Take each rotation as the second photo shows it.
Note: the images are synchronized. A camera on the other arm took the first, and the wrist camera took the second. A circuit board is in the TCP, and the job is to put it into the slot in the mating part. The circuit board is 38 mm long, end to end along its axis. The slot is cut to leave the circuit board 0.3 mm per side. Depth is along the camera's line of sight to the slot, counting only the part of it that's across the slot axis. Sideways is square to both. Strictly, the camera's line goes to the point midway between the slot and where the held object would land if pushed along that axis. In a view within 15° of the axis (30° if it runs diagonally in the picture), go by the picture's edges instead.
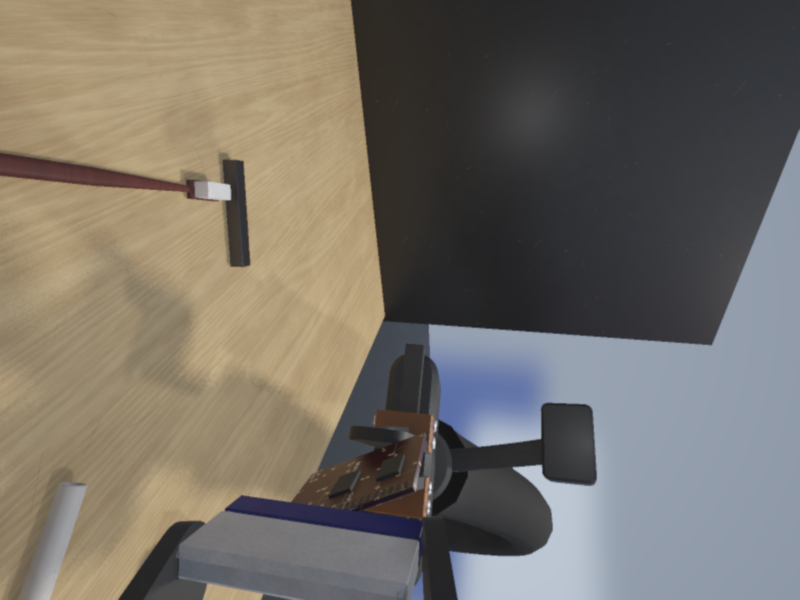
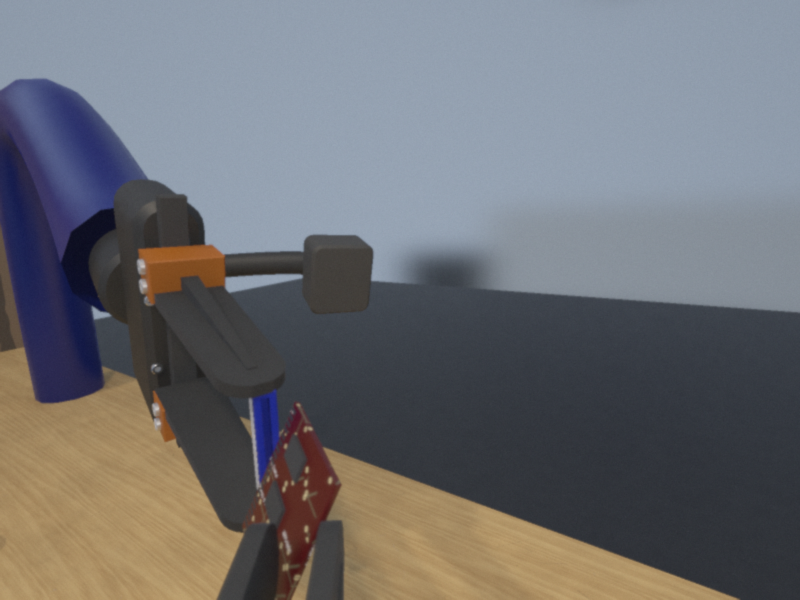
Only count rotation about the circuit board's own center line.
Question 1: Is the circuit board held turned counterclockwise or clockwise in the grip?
Clockwise
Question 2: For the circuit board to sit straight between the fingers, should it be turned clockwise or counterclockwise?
Counterclockwise
